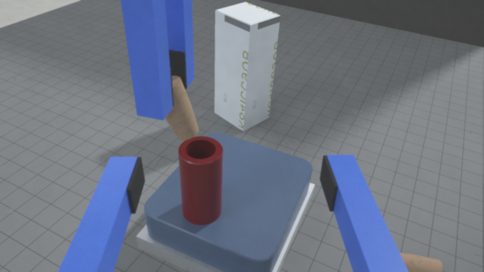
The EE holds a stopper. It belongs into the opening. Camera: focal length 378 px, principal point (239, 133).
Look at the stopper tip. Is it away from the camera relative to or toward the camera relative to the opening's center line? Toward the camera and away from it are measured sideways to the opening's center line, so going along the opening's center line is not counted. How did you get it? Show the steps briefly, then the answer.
Leading end at (188, 133), opening at (200, 149)
Gap along the axis ≈ 6.3 mm
Pushed straight in, it lands at (188, 144)
Its miss has a component of 5.0 px away from the camera
Scale that way ≈ 1.46 px/mm
Offset = 5.0 / 1.46 = 3.4 mm
So: Away
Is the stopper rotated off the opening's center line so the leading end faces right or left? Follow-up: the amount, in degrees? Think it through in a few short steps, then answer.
Leading end at (188, 133)
10 mm back along its center line: (179, 114)
If it were straight, that would be at (187, 113)
The difference has a component of 8.1 px left
At about 2.47 px/mm, that's 8.1 / 2.47 = 3.3 mm
Its top leans asin(3.3 / 10) = 19° that way, so its leading end points right
So: 19° right
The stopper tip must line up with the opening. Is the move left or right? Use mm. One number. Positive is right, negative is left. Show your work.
Leading end at (188, 133), opening at (200, 149)
Gap along the axis ≈ 6.3 mm
Pushed straight in, it lands at (188, 144)
Its miss has a component of 11.8 px left
Scale that way ≈ 2.33 px/mm
Offset = 11.8 / 2.33 = 5.1 mm
So: +5.1
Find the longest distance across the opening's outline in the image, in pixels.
30
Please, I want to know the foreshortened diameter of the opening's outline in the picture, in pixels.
19
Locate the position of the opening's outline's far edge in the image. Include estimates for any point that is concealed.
(200, 139)
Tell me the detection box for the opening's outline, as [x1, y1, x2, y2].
[185, 139, 215, 159]
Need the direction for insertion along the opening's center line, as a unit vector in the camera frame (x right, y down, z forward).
[-0.05, 0.80, 0.60]
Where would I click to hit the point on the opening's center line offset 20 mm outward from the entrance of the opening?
(199, 110)
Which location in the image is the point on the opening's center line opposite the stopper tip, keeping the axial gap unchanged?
(200, 137)
